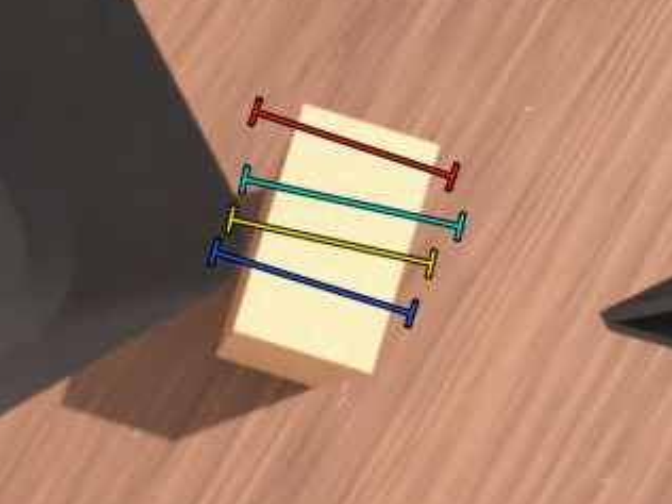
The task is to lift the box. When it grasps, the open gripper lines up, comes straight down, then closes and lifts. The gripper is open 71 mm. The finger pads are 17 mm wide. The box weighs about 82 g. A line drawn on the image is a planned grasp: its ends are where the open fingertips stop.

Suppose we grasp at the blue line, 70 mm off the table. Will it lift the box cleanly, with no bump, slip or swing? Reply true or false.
true
